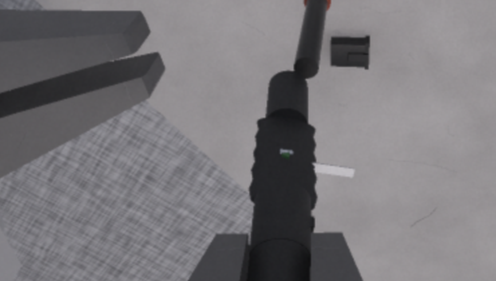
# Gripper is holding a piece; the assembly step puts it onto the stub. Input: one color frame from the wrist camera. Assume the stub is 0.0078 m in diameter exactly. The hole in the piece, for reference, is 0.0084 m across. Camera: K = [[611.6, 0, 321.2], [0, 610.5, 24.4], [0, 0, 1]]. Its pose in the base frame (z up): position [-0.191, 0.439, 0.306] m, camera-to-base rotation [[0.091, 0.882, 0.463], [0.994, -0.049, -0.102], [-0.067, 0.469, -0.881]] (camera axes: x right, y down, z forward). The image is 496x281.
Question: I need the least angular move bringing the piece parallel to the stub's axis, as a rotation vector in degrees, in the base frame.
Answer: [5, 0, 0]

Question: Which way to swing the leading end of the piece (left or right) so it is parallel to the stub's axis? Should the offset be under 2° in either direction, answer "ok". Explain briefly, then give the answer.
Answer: Leading end at (288,86)
50 mm back along its center line: (282,202)
If it were straight, that would be at (263,204)
The difference has a component of 18.3 px right
At about 4.25 px/mm, that's 18.3 / 4.25 = 4.3 mm
Its rear end leans asin(4.3 / 50) = 5° that way, so its leading end points left
Answer: right

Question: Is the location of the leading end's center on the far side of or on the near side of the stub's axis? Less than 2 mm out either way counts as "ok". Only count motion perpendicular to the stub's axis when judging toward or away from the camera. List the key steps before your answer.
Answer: Leading end at (288,86), stub at (306,68)
Gap along the axis ≈ 1.3 mm
Pushed straight on, it lands at (288,84)
Its miss has a component of 19.2 px to the far side
Scale that way ≈ 2.72 px/mm
Offset = 19.2 / 2.72 = 7.1 mm
Answer: far side

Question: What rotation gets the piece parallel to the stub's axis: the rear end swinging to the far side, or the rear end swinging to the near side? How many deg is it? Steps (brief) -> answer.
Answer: If it were straight, the piece would be seen about 35° from end-on
It's seen about 33° from end-on
Its rear end leans 35 - 33 = 2° to the near side, so its leading end points to the far side
Answer: far side, 2°

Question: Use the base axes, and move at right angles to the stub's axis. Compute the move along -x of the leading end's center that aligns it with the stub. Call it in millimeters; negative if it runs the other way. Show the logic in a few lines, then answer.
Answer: Move right ≈ 4.3 mm, along [0.26, 0.96, 0.00]
Move to the far side ≈ -7.1 mm, along [0.96, -0.26, 0.00]
x: 4.3 × 0.26 + -7.1 × 0.96 = -5.7 mm
Answer: +5.7

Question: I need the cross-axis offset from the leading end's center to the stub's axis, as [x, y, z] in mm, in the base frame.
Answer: [-5.7, 6.0, 0.0]

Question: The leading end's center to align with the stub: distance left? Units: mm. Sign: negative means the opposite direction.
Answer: -4.3

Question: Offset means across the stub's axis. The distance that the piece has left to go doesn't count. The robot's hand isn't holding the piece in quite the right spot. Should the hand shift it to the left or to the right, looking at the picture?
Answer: It should shift it to the right.
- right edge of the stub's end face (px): (318,70)
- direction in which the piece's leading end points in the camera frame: [-0.02, -0.46, 0.89]
